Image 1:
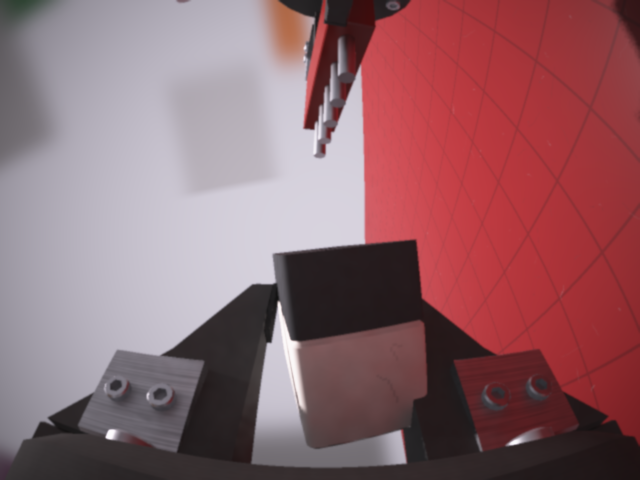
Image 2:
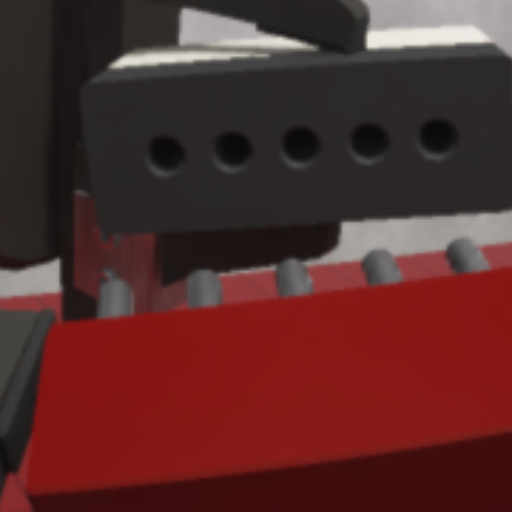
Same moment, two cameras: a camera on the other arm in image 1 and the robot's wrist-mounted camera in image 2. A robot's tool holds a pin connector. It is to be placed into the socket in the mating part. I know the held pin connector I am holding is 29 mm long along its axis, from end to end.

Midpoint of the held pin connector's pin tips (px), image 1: (330, 123)
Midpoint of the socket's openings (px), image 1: (320, 248)
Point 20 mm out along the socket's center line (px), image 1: (310, 153)
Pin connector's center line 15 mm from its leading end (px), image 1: (332, 72)
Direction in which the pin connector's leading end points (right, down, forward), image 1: [-0.03, 0.97, -0.22]
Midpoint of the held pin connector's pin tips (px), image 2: (291, 274)
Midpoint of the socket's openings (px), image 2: (300, 147)
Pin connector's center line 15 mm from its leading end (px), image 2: (317, 373)
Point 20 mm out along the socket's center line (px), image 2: (292, 198)
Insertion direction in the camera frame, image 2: [0.03, -0.29, 0.96]
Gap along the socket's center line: 26.6 mm
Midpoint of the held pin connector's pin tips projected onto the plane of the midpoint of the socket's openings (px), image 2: (301, 189)
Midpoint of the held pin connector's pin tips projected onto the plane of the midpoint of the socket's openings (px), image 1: (345, 246)
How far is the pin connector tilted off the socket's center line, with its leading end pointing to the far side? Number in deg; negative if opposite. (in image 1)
-11.5
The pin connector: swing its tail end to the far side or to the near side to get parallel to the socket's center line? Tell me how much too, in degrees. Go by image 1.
11.5° to the near side
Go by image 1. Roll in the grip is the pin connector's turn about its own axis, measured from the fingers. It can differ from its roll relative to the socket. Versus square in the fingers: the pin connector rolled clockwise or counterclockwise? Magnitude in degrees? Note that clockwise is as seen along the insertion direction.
3.4° counterclockwise
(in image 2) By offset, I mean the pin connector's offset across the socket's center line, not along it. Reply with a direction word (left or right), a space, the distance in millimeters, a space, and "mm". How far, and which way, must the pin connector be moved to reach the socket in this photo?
left 0.8 mm
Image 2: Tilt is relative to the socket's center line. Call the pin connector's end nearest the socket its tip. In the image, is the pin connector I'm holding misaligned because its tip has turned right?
No
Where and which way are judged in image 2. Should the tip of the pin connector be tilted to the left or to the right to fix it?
The tip should be tilted to the right.
